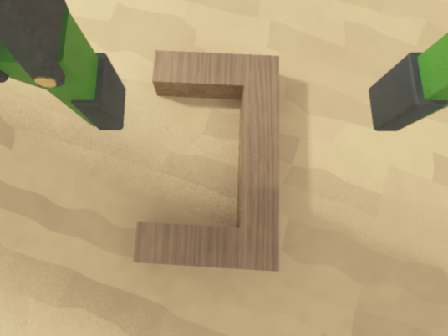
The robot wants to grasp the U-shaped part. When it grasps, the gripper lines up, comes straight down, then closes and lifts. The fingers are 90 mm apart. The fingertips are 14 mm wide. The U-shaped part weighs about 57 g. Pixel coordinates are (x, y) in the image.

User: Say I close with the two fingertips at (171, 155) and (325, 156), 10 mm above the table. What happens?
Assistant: It's held firmly, and lifts cleanly.
